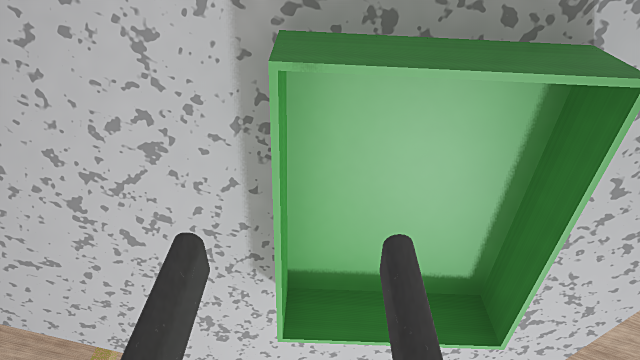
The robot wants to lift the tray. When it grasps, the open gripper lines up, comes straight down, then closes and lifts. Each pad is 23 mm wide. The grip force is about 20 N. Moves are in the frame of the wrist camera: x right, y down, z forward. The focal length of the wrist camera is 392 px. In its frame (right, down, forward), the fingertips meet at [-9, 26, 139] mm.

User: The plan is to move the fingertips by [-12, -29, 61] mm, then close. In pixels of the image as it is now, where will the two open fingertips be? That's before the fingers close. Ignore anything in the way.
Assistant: [218, 173] and [338, 174]

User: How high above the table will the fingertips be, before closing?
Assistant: 52 mm

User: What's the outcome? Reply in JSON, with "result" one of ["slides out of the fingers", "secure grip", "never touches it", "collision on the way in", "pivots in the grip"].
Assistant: {"result": "never touches it"}

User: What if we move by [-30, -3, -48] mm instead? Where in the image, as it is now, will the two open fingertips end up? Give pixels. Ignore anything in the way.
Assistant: [22, 278] and [283, 280]

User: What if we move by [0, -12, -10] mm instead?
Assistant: [199, 221] and [385, 223]

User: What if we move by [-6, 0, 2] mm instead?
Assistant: [193, 252] and [363, 253]

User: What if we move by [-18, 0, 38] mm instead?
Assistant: [191, 236] and [327, 238]

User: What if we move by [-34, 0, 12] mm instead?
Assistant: [129, 246] and [288, 248]

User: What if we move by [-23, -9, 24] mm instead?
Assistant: [169, 220] and [316, 221]

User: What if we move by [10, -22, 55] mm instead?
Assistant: [259, 186] and [382, 187]

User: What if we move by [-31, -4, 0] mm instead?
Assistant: [120, 240] and [291, 241]
